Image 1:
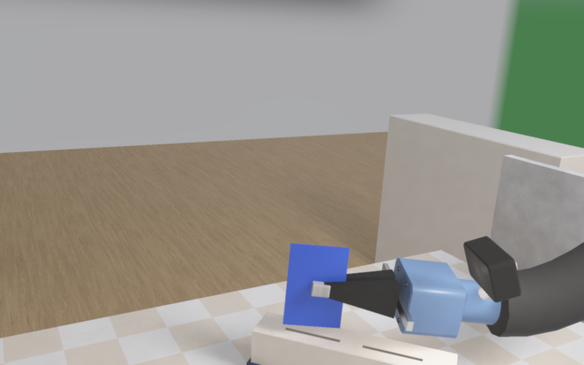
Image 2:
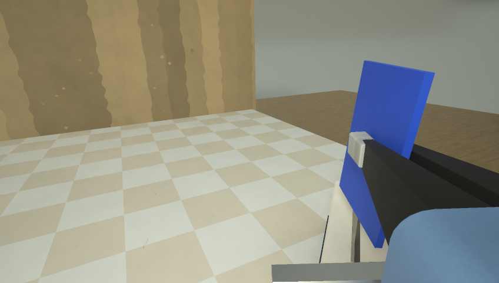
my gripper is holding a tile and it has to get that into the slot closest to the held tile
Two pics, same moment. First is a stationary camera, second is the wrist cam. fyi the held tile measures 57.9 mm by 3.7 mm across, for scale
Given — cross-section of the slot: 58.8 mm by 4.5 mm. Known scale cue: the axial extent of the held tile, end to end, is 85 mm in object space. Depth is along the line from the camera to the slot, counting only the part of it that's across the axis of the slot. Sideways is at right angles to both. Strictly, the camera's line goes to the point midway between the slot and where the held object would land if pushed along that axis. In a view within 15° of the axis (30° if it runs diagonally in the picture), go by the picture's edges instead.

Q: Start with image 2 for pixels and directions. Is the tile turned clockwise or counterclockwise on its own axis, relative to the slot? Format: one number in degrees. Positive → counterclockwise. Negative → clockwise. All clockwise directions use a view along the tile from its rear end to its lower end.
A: 21
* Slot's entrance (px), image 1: (312, 334)
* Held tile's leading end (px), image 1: (311, 325)
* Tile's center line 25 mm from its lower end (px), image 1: (313, 302)
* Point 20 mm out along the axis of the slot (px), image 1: (313, 317)
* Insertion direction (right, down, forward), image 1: [-0.05, 0.96, 0.27]
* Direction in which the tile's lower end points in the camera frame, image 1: [-0.09, 0.98, 0.20]
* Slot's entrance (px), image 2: (356, 227)
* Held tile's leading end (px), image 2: (356, 211)
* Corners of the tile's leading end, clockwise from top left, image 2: (339, 186), (344, 186), (382, 248), (374, 248)
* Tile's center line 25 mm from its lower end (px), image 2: (365, 175)
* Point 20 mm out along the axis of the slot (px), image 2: (359, 199)
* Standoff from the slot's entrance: 10.5 mm
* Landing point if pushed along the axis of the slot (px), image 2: (354, 226)
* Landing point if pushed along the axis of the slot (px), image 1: (310, 334)
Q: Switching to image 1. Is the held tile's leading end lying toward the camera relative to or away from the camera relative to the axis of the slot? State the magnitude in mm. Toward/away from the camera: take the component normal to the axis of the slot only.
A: 0.3 mm toward
